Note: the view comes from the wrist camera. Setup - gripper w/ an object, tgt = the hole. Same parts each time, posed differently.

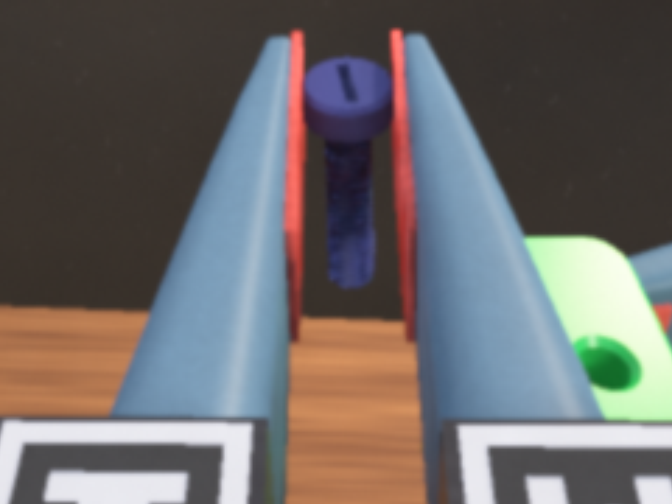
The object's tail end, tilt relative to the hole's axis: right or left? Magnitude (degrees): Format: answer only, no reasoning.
Left, 9 deg
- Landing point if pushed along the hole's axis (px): x=339, y=331
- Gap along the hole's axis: 9.2 mm

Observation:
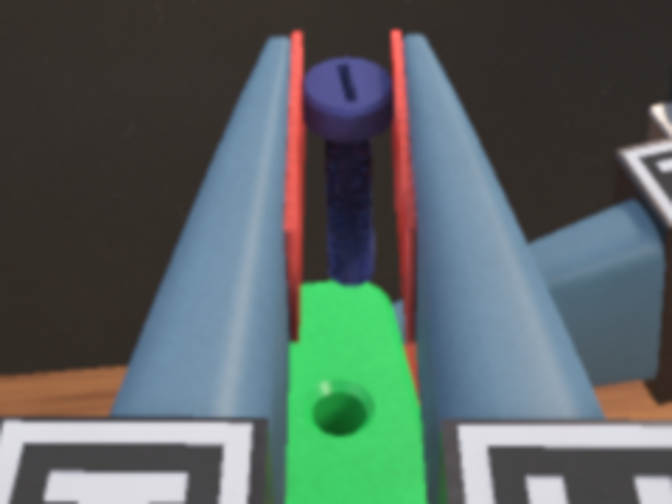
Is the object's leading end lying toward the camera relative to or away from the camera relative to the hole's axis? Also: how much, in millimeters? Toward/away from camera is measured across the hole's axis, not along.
Away, 2.4 mm
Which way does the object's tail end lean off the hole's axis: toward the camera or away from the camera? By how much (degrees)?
0 deg
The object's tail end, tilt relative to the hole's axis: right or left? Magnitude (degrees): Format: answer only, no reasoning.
0 deg
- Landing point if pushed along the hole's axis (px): x=354, y=391
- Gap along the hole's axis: 18.4 mm

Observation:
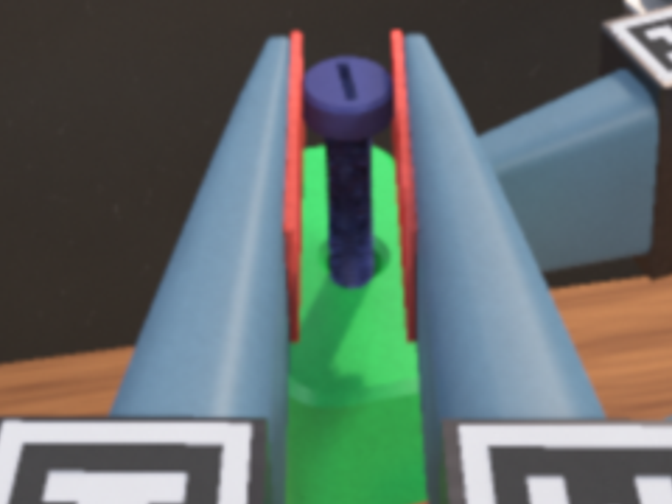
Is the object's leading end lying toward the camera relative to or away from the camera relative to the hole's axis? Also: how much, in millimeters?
Toward, 3.0 mm
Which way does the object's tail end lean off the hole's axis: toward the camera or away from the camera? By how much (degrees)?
0 deg
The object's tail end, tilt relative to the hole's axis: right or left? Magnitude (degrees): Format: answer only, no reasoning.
0 deg
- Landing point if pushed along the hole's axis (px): x=351, y=275
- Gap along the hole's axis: 0.1 mm

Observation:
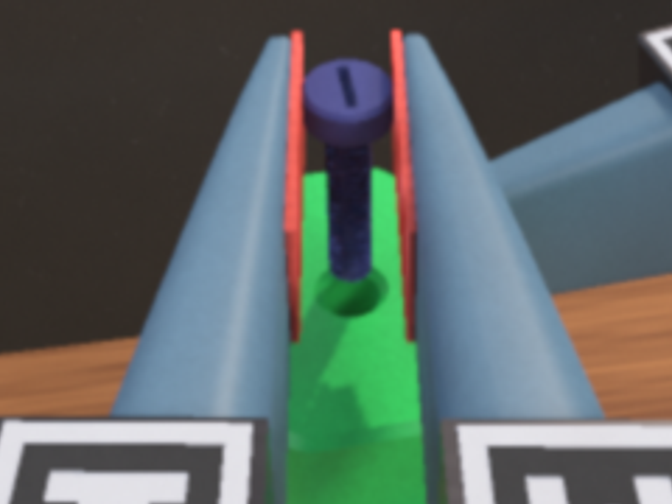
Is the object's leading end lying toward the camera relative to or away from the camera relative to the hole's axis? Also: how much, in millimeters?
Away, 2.3 mm
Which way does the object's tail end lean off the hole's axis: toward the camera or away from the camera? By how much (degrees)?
Toward, 3 deg
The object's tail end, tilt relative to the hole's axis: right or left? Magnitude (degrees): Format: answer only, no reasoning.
Right, 4 deg
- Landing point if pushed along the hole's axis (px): x=351, y=274
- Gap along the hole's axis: 1.1 mm

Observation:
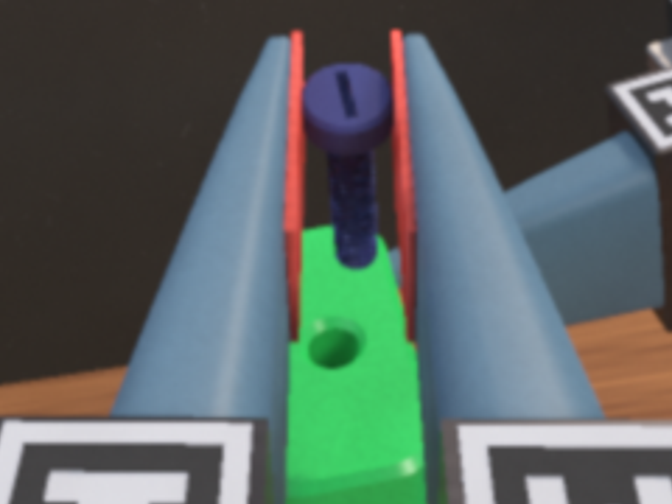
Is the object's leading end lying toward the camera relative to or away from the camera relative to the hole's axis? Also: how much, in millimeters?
Toward, 1.9 mm
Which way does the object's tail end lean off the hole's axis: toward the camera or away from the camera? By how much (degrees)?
Toward, 10 deg
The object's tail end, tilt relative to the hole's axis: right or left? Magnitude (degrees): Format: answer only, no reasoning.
Right, 3 deg
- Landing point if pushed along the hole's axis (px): x=370, y=349
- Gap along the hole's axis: 15.2 mm

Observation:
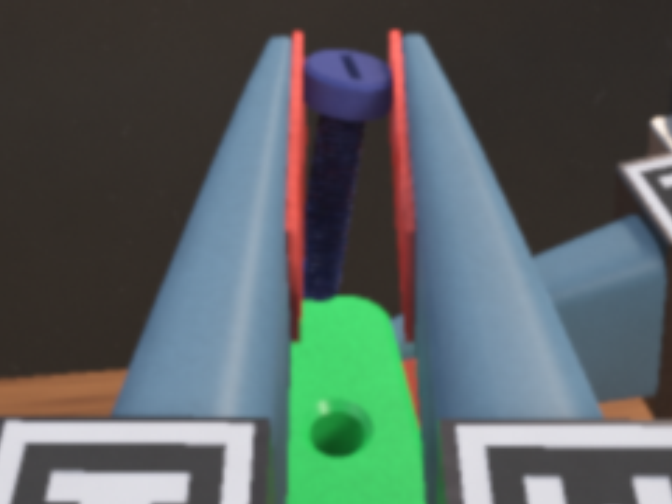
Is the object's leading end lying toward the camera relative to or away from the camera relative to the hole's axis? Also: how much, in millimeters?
Away, 0.1 mm
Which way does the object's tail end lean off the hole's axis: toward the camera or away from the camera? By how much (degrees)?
Away, 14 deg
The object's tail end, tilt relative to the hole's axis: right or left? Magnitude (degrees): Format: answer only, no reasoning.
Right, 10 deg
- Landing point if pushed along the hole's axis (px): x=320, y=427
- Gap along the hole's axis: 21.0 mm

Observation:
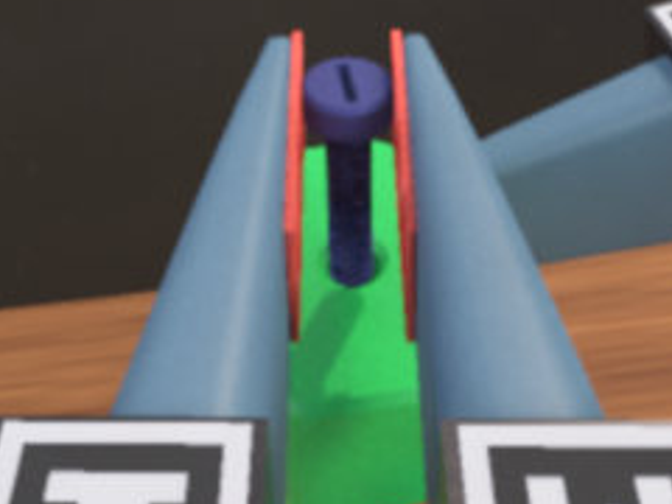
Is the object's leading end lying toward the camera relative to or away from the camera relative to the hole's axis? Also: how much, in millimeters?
Toward, 3.7 mm
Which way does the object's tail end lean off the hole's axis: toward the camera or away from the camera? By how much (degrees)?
Away, 2 deg
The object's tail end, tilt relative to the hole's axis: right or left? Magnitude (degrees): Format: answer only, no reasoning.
Right, 5 deg
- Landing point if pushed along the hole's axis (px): x=353, y=286
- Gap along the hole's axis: 2.1 mm

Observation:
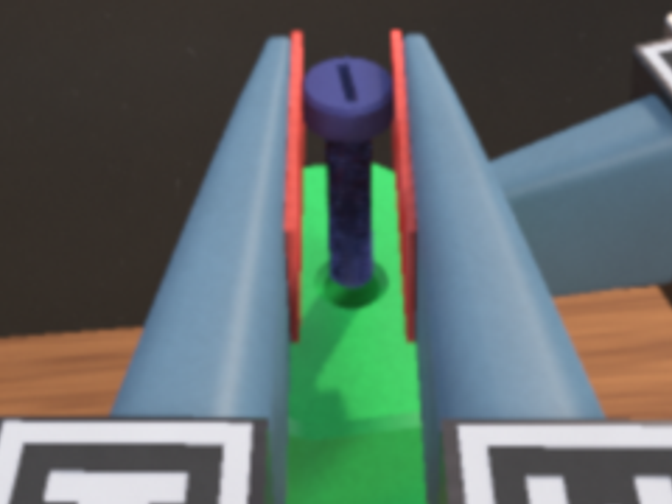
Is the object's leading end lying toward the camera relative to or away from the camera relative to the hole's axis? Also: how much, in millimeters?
0.0 mm
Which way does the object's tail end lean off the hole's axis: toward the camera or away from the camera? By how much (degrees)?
0 deg
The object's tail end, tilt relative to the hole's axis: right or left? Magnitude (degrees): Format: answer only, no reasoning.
0 deg
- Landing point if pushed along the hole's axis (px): x=351, y=281
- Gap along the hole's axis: 1.4 mm
